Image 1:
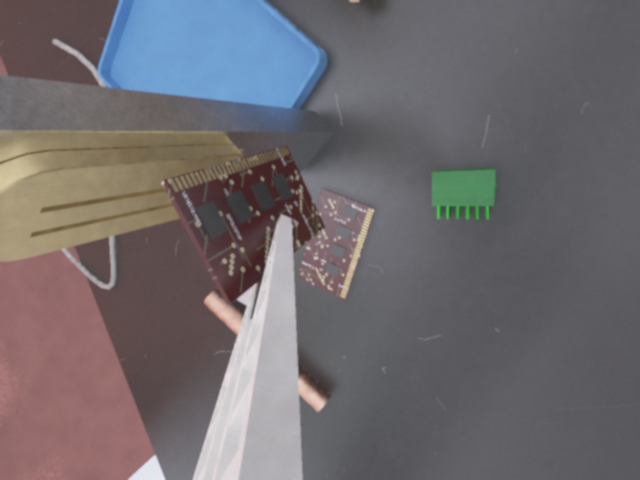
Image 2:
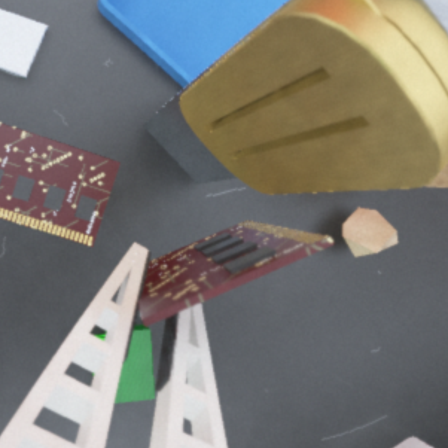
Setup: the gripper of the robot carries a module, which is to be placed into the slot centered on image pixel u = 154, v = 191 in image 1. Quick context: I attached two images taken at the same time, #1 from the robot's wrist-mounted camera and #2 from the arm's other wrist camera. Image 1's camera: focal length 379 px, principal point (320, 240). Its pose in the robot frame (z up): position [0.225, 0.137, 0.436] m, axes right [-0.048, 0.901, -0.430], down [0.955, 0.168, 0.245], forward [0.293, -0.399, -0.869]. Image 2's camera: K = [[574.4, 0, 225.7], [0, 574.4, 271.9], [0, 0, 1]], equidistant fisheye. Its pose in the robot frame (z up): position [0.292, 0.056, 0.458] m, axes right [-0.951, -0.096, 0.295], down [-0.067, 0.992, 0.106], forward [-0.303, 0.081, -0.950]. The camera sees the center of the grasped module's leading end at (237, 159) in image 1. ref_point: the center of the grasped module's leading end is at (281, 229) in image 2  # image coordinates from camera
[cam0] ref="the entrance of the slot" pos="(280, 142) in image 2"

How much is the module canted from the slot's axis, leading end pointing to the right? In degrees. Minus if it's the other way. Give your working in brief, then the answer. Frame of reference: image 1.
Leading end at (237, 159)
20 mm back along its center line: (264, 212)
If it were straight, that would be at (275, 202)
The difference has a component of 13.5 px to the left
At about 2.93 px/mm, that's 13.5 / 2.93 = 4.6 mm
Its rear end leans asin(4.6 / 20) = 13° that way, so its leading end points to the right
Answer: +13
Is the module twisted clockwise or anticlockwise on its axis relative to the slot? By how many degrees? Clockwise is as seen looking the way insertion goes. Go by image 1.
Anticlockwise, 2°
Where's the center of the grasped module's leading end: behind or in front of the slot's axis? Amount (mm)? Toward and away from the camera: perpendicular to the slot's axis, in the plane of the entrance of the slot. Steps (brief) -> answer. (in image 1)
Image 1: leading end at (237, 159), slot at (154, 191)
Image 2: leading end at (281, 229), slot at (280, 142)
Let g be the gap along the axis, d the offset away from image 1's camera, and s the offset to the right in image 1
s ≈ 27.4 mm
In image 1 it looks 6.5 mm out along the axis: 0.89 g + 0.45 d - 0.05 s = 6.5
In image 2 it looks 15.0 mm across the axis (right is positive): -0.74 d + 0.67 s = 15.0
Solving: g = 6.5 mm, d = 4.5 mm
Answer: Behind, 4.5 mm
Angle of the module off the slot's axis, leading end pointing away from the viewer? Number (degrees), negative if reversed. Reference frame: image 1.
-18
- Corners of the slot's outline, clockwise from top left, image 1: (45, 207), (224, 178), (221, 182), (43, 212)
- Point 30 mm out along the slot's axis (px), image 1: (213, 262)
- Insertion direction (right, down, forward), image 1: [-0.66, -0.75, 0.12]
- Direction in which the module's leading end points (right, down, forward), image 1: [-0.42, -0.89, -0.16]
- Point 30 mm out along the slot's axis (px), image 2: (176, 246)
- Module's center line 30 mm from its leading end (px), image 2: (166, 277)
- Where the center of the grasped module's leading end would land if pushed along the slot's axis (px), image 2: (299, 210)
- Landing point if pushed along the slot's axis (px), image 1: (225, 145)
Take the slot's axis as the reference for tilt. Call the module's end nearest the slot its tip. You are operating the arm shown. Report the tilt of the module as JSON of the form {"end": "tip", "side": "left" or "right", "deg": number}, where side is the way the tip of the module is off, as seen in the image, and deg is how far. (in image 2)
{"end": "tip", "side": "right", "deg": 22}
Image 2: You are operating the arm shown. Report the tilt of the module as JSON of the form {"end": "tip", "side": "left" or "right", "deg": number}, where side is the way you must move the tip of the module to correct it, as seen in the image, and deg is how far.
{"end": "tip", "side": "left", "deg": 22}
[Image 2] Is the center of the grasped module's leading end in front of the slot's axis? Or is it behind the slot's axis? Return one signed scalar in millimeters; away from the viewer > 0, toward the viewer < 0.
+24.2
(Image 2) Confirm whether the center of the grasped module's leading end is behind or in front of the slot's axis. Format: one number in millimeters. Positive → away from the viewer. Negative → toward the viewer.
+24.2
